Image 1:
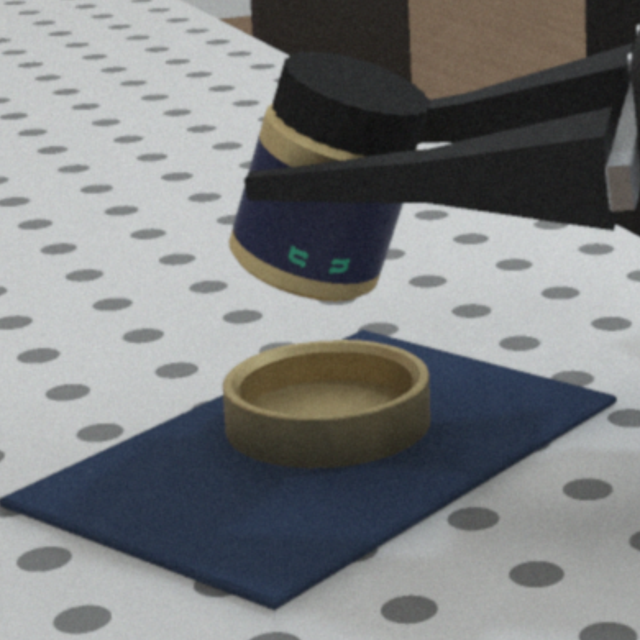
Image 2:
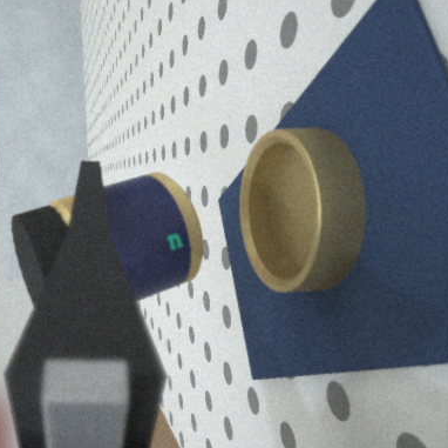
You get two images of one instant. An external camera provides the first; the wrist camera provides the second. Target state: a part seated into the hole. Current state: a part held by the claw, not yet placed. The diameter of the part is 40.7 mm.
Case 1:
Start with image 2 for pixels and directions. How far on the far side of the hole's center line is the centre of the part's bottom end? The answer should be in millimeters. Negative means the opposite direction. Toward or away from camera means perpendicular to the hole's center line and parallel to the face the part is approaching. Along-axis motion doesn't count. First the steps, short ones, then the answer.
Image 2: leading end at [172, 226], hole at [272, 211]
Image 1: leading end at [301, 267], hole at [326, 377]
Let g be the gap along the axis, d the offset away from image 2's camera, and s the offset downward in image 2
s ≈ 3.1 mm
In image 2 it looks 33.6 mm out along the axis: 0.89 g + 0.45 d = 33.6
In image 1 it looks -4.7 mm across the axis (right is positive): -0.89 d + 0.45 s = -4.7
Solving: g = 34.3 mm, d = 6.8 mm
So: +6.8

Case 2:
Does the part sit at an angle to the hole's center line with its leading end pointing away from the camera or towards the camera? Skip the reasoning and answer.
away

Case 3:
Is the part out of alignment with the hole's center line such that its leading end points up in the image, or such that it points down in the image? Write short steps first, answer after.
Leading end at [172, 226]
50 mm back along its center line: [41, 269]
If it were straight, that would be at [32, 234]
The difference has a component of 34.3 px down in the image
At about 2.98 px/mm, that's 34.3 / 2.98 = 11.5 mm
Its back end leans asin(11.5 / 50) = 13° that way, so its leading end points up in the image
So: up
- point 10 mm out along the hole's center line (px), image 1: [324, 343]
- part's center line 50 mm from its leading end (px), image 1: [354, 95]
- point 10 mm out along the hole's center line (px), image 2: [244, 213]
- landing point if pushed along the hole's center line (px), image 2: [263, 221]
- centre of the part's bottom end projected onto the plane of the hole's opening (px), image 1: [309, 386]

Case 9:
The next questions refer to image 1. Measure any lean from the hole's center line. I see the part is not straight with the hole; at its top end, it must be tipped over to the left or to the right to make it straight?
It must be tipped to the left.
